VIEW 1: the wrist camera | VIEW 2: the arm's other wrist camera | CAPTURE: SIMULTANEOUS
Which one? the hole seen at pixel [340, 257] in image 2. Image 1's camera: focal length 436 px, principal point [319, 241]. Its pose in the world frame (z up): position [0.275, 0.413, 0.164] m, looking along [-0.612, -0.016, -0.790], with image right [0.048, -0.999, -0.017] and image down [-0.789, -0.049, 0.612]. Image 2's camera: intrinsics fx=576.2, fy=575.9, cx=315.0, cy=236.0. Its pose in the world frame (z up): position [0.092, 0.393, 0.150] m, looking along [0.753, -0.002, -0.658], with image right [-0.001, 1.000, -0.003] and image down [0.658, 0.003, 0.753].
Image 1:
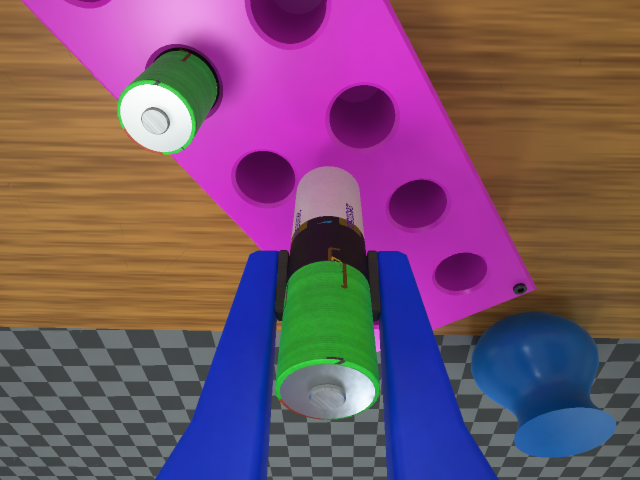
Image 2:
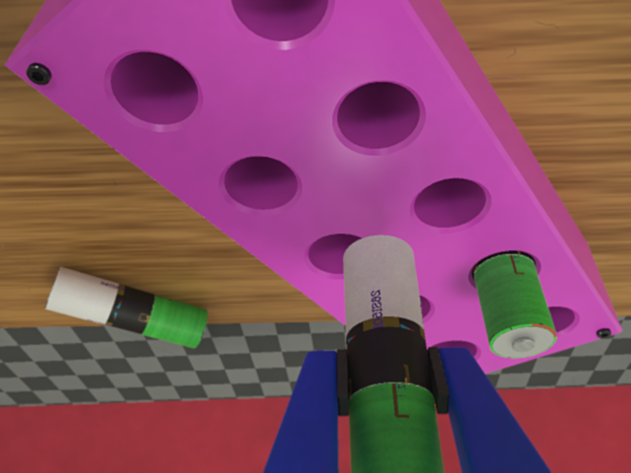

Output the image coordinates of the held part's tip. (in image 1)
[328, 193]

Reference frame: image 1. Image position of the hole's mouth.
[362, 119]

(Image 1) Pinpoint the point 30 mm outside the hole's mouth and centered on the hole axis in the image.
[370, 169]

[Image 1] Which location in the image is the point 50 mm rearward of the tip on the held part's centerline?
[327, 326]

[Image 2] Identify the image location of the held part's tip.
[378, 257]

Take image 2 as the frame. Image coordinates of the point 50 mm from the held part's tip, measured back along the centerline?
[395, 447]

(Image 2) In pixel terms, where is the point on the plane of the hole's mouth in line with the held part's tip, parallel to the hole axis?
[374, 218]

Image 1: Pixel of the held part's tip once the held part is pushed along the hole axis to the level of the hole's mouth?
[328, 170]

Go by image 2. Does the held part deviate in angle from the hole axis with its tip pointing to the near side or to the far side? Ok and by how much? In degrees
0°

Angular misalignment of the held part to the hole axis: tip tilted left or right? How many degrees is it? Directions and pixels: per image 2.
0°

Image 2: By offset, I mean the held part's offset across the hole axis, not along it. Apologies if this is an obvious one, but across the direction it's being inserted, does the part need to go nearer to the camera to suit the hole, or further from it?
further

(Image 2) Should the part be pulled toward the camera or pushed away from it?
pushed

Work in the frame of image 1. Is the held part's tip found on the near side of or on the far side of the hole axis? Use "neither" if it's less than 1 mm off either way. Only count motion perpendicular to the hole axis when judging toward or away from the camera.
far side

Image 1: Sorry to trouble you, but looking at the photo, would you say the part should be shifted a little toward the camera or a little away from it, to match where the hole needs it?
toward

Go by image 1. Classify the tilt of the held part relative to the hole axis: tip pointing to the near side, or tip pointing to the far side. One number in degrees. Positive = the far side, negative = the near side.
0

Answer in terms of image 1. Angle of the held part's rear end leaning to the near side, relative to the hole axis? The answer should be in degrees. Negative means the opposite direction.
0
